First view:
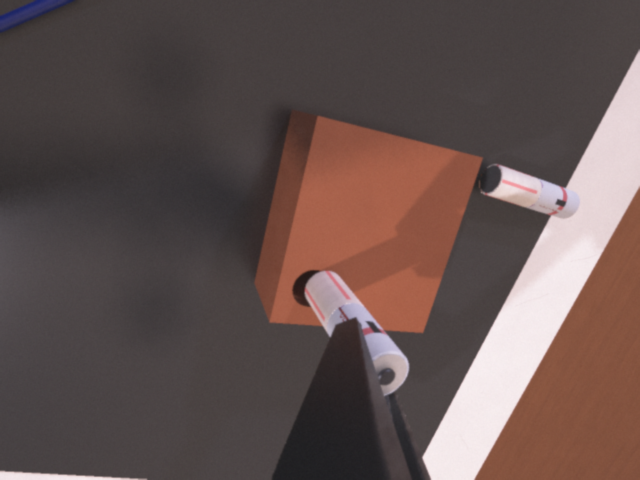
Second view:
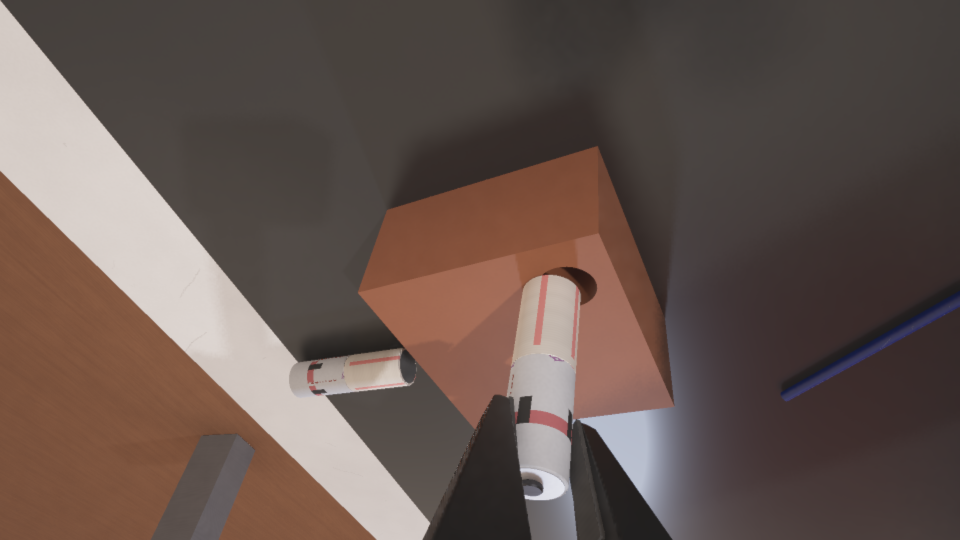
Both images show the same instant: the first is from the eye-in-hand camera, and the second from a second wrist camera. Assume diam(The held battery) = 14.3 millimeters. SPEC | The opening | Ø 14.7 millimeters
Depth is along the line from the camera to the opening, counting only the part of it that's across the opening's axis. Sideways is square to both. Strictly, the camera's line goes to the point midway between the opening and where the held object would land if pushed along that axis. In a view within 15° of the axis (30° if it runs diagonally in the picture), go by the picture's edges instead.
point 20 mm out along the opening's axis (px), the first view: x=329, y=315
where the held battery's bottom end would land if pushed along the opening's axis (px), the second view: x=551, y=292
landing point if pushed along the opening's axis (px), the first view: x=323, y=287
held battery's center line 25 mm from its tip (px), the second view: x=542, y=377
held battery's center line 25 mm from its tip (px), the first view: x=349, y=324
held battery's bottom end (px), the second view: x=551, y=294
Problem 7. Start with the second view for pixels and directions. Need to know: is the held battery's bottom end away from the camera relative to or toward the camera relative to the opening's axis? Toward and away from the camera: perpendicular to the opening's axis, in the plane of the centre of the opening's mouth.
away
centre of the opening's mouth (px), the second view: x=566, y=287
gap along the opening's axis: 0.4 mm
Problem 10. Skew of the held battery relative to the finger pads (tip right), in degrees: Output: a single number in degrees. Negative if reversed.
+2.1
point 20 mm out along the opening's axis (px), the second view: x=564, y=353
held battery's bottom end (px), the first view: x=323, y=288
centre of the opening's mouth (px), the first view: x=312, y=288
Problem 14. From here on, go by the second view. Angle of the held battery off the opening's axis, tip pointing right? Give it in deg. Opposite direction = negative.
+2.0
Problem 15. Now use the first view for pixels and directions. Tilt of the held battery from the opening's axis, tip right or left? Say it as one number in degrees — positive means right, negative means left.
-0.1
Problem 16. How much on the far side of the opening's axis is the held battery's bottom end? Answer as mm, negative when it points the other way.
+2.5
